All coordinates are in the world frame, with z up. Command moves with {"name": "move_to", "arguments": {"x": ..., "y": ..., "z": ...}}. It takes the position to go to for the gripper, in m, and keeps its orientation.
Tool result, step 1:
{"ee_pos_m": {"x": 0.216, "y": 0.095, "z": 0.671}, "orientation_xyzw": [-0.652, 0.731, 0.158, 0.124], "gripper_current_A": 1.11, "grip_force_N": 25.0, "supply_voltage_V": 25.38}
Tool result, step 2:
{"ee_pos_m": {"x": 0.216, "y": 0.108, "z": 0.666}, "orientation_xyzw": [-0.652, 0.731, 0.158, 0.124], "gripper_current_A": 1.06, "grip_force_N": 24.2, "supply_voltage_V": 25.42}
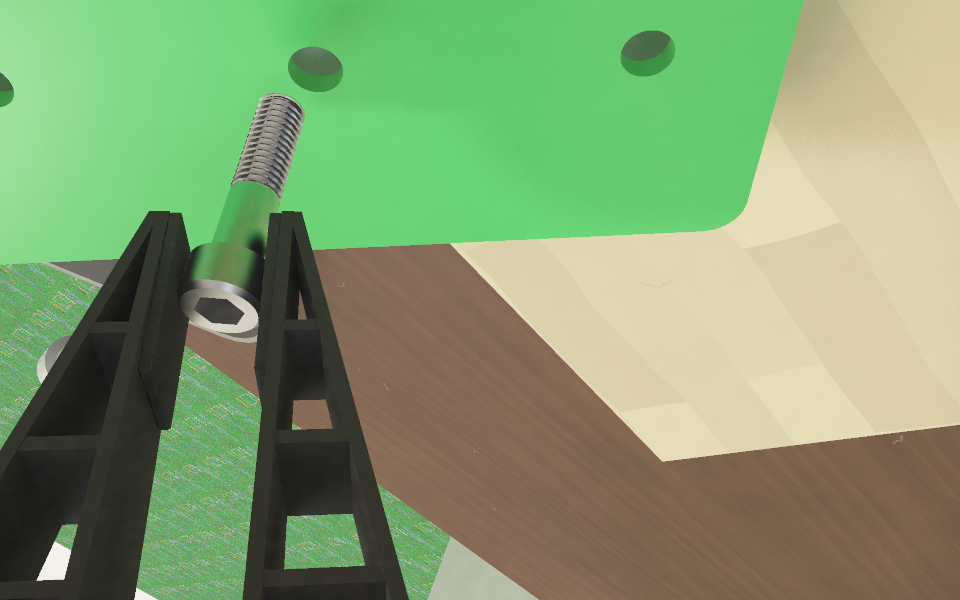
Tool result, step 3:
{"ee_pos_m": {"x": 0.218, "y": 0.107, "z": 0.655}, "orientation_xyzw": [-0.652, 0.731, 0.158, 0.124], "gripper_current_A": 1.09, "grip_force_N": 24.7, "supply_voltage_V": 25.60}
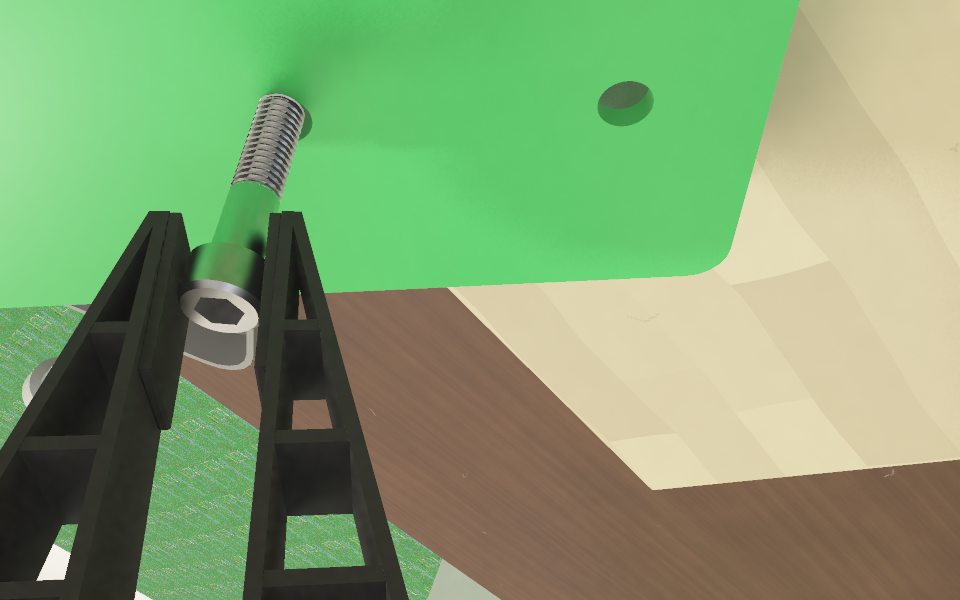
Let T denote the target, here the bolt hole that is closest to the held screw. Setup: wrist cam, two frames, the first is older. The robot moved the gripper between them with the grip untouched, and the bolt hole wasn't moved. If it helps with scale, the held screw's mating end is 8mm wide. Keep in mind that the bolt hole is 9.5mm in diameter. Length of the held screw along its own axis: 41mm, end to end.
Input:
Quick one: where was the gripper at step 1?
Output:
{"x": 0.216, "y": 0.095, "z": 0.671}
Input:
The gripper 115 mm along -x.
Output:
{"name": "move_to", "arguments": {"x": 0.103, "y": 0.107, "z": 0.655}}
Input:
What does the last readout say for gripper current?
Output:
1.09 A
